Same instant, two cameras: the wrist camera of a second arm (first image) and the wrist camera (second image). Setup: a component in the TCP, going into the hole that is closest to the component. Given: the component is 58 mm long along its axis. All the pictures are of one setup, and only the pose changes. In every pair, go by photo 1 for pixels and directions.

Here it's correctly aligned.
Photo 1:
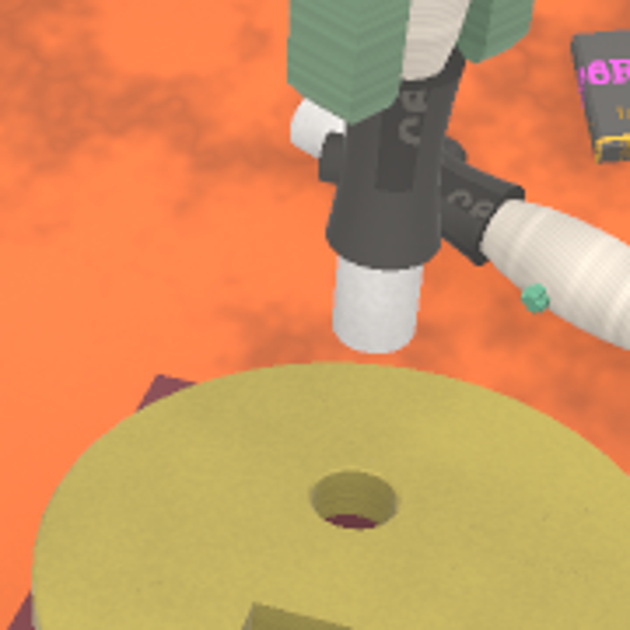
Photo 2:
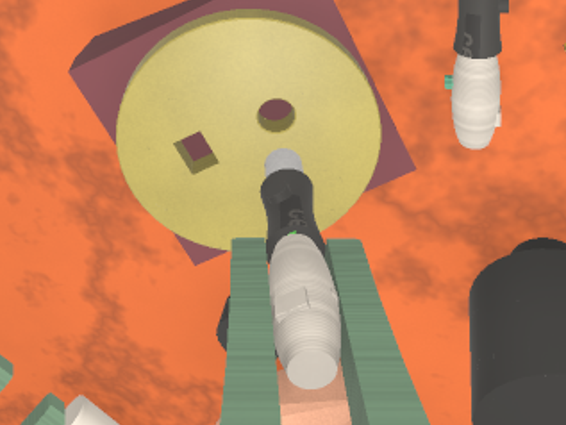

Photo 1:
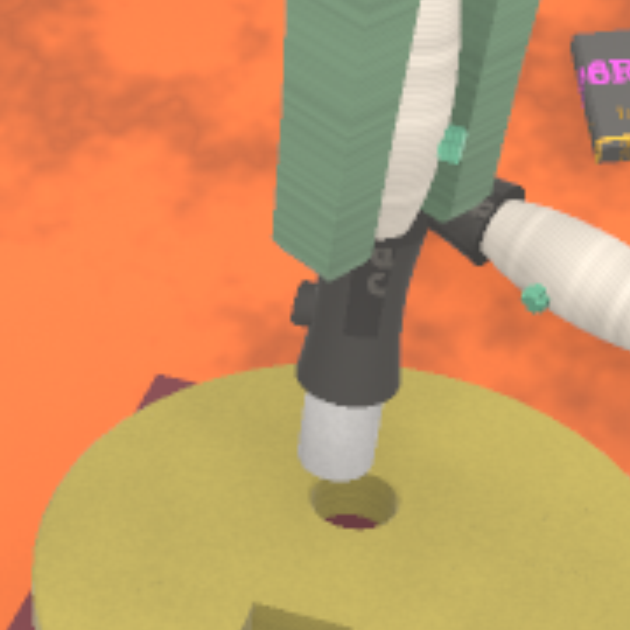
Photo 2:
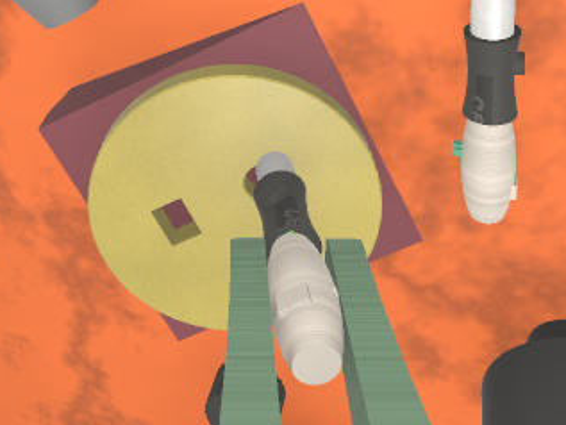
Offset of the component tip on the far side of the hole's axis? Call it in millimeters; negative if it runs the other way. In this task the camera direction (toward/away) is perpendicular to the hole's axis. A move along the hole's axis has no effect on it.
+5
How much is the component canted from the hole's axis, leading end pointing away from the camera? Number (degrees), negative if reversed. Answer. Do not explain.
-3
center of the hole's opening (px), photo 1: (354, 497)
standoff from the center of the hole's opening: 1 mm

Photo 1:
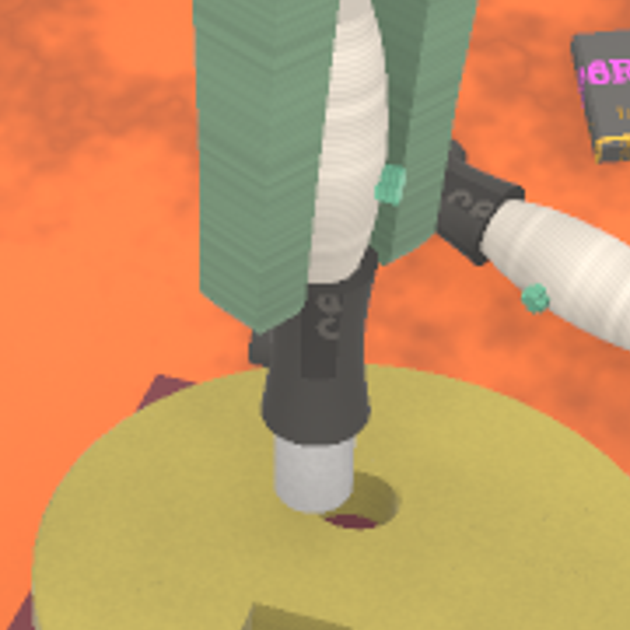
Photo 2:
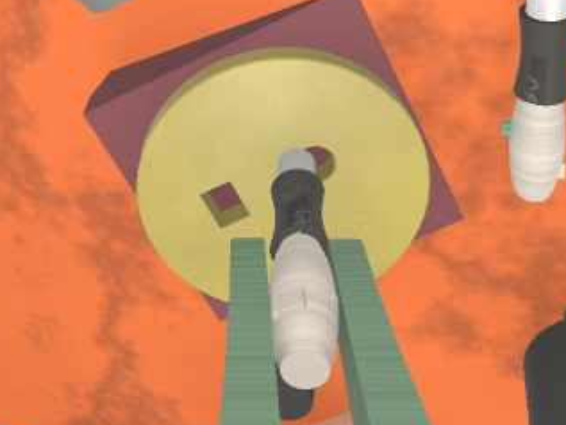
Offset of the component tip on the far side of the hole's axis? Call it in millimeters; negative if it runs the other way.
-2
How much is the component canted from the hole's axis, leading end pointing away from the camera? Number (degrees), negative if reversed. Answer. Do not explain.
+3
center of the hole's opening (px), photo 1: (354, 497)
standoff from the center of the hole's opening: 3 mm
